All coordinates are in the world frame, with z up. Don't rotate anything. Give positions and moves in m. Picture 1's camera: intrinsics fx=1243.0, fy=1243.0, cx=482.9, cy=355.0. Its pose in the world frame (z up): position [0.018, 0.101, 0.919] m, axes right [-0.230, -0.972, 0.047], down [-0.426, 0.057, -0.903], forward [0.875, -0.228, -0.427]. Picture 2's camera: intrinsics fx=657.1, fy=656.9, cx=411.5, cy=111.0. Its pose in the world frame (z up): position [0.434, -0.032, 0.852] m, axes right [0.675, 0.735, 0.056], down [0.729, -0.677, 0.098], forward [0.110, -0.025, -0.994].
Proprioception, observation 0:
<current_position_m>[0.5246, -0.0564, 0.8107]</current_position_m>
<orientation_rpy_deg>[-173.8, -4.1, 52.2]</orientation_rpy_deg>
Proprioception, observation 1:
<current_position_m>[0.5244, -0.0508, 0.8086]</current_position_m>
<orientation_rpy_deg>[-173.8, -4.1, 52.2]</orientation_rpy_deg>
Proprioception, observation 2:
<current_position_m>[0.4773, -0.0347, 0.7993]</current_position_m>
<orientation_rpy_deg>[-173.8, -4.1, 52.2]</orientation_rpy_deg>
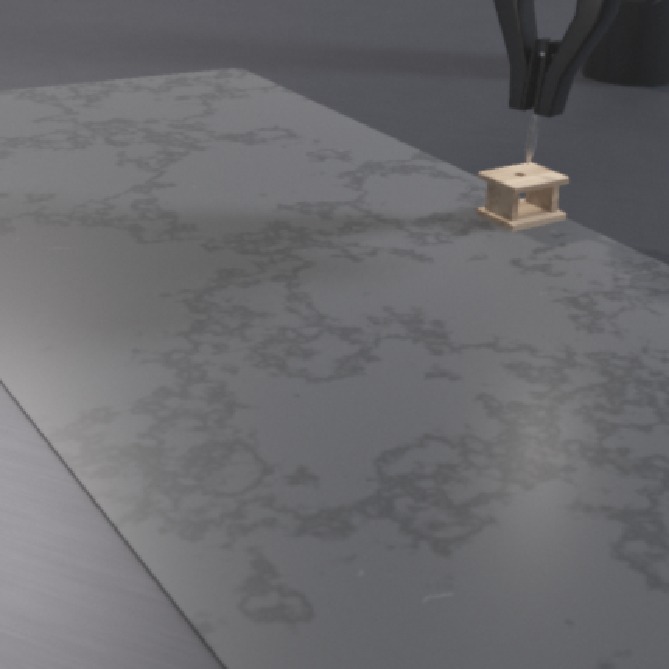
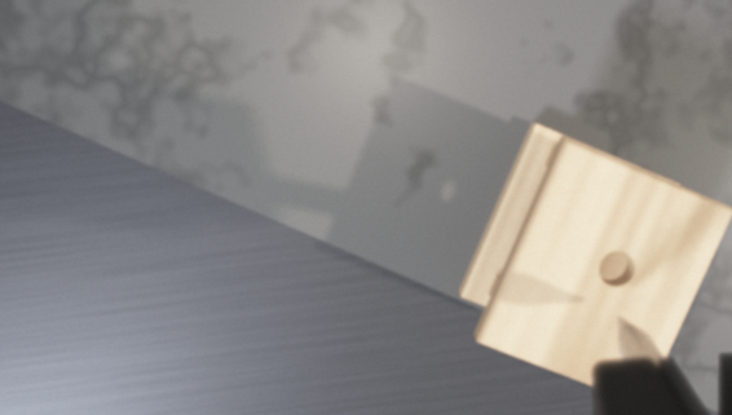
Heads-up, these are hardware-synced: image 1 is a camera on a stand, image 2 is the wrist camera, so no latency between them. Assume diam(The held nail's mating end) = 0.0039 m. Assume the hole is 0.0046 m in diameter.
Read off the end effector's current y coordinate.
-0.0347
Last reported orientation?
[-173.8, -4.1, 52.2]
